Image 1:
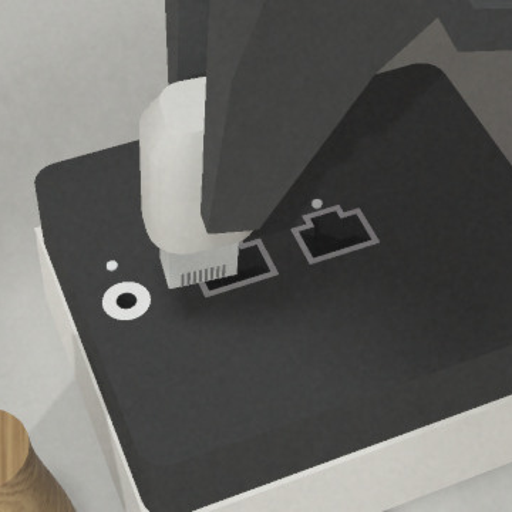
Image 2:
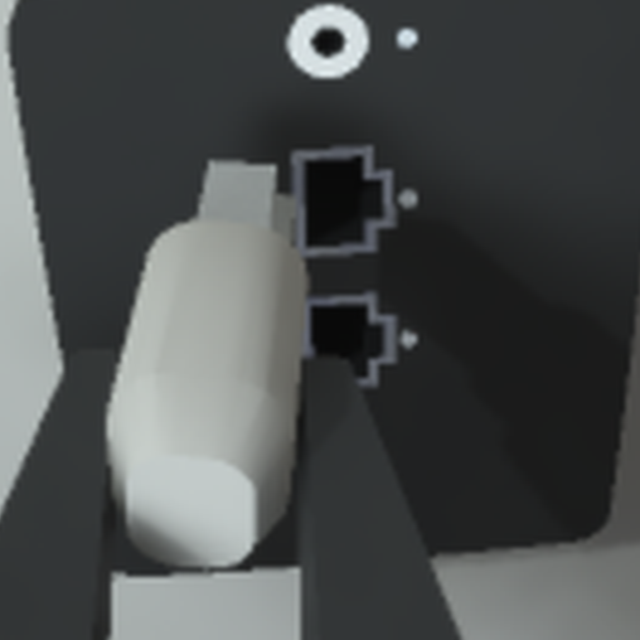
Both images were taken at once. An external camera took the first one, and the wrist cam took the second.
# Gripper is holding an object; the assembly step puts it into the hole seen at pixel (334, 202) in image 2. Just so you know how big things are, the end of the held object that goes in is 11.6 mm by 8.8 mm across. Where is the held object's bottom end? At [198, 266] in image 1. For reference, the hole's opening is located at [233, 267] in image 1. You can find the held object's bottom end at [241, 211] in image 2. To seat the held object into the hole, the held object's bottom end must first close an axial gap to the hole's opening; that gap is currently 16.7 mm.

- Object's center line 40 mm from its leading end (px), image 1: [201, 115]
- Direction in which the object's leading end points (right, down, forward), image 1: [-0.07, 0.65, 0.76]
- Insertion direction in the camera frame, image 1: [-0.03, 0.73, 0.68]
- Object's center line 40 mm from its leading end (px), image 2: [194, 489]
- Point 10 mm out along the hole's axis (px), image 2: [342, 250]
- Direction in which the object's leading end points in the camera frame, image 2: [0.06, -0.52, 0.85]
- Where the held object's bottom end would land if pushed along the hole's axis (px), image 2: [238, 131]
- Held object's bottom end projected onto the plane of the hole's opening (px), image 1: [200, 327]

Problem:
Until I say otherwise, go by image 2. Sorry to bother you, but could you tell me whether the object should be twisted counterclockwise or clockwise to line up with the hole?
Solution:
Counterclockwise

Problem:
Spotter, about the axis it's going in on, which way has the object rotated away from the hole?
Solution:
Clockwise

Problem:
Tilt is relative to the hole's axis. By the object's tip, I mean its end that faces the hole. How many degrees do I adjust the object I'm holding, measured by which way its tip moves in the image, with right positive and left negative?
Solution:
-6.6°

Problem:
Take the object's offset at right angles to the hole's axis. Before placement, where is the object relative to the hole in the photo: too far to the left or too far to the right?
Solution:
It's too far to the left.

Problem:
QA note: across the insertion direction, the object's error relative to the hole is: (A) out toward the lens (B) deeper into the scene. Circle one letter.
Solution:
A

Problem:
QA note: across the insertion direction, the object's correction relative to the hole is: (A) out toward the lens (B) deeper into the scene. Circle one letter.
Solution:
B

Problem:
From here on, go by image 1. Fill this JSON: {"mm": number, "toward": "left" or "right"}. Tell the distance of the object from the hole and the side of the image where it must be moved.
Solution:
{"mm": 6.2, "toward": "right"}
